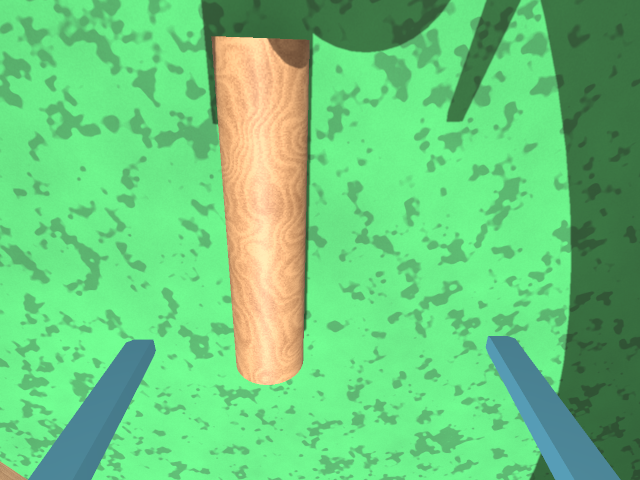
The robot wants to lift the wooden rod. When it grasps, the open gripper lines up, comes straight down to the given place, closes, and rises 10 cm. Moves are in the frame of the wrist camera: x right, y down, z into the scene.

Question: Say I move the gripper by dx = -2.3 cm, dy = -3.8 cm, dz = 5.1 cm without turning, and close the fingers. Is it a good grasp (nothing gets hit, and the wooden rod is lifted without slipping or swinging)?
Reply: No

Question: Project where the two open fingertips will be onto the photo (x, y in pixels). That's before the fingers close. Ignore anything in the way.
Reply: [147, 215] and [375, 213]

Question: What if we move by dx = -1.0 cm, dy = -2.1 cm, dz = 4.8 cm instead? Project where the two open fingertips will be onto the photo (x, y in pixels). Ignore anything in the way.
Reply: [178, 258] and [409, 256]

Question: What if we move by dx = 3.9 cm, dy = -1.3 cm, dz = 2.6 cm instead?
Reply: [302, 286] and [570, 284]
